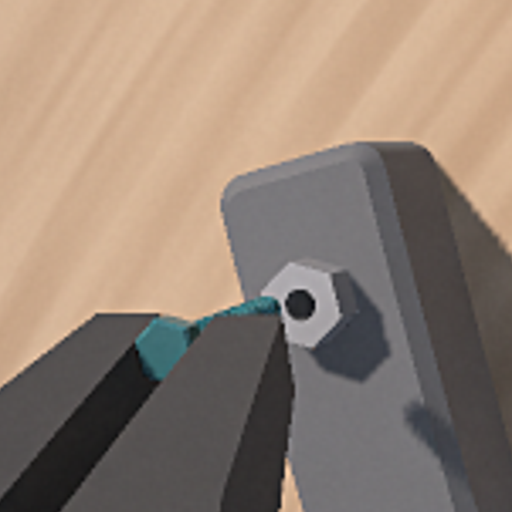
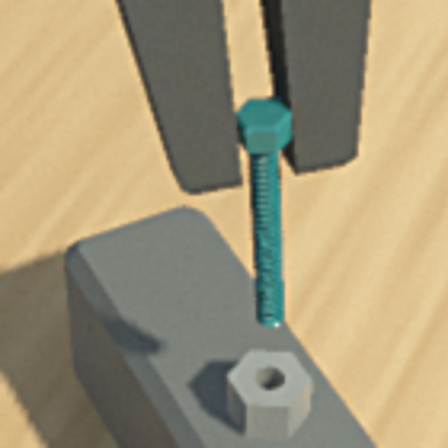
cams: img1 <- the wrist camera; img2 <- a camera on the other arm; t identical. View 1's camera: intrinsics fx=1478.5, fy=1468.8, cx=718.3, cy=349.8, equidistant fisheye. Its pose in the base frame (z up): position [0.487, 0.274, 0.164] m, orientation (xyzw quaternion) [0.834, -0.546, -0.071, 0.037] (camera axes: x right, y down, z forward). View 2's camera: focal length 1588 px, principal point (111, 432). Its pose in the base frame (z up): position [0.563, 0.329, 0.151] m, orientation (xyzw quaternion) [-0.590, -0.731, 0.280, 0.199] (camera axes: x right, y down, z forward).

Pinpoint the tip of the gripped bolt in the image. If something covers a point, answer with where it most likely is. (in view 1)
(267, 311)
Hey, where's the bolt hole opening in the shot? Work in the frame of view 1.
(300, 305)
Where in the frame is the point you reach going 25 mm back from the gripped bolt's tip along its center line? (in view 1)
(168, 350)
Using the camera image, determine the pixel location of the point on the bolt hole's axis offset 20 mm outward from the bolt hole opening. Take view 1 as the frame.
(219, 330)
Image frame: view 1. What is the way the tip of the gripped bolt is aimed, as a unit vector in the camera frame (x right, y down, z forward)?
[0.01, -0.15, 0.99]
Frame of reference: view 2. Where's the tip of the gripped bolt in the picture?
(270, 317)
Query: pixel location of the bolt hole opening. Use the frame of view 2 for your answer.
(269, 378)
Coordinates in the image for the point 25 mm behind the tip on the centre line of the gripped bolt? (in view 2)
(262, 121)
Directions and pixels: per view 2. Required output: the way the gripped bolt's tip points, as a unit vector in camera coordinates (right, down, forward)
[0.11, 0.64, 0.76]
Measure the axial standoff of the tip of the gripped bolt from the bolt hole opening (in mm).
9.7 mm
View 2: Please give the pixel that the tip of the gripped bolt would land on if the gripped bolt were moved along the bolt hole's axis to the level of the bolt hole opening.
(267, 382)
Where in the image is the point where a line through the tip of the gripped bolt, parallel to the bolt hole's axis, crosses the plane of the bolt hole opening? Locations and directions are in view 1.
(303, 299)
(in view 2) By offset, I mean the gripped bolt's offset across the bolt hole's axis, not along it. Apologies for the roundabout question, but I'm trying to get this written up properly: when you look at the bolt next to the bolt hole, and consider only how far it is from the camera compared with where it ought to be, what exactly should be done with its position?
Move it farther from the camera
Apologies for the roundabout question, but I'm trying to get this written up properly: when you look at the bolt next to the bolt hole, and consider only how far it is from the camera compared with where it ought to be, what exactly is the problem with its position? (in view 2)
It's too close to the camera
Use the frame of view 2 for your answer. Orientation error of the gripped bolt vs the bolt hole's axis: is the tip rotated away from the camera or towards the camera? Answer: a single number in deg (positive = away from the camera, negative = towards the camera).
1
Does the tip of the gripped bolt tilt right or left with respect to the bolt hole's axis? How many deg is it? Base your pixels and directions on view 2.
right, 4 deg
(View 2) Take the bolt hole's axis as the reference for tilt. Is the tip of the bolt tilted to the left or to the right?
The tip is tilted to the right.
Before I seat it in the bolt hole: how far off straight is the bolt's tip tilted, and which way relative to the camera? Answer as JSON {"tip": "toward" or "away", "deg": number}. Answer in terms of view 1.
{"tip": "away", "deg": 4}
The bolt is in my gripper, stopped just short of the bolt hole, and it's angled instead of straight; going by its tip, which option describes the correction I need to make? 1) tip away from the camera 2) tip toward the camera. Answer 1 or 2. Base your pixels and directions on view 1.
2
